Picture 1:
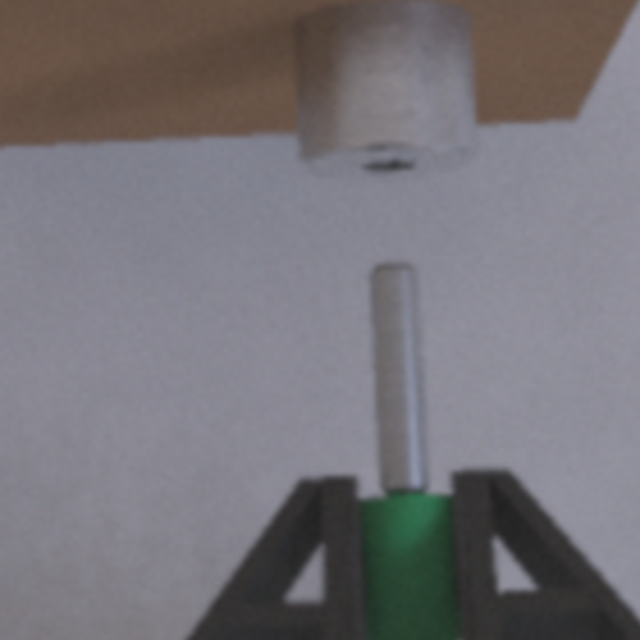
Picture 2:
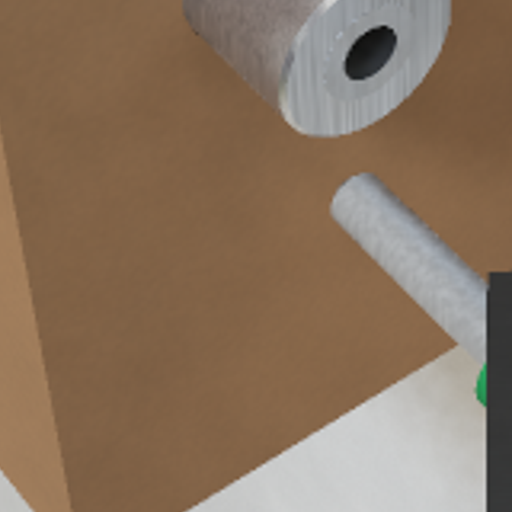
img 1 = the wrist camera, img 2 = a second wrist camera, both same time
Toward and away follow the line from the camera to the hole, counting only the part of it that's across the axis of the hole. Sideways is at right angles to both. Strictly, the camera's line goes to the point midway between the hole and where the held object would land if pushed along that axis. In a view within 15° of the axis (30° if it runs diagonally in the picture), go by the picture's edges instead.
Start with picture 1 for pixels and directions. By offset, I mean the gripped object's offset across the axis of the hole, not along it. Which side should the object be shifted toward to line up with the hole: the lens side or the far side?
the far side
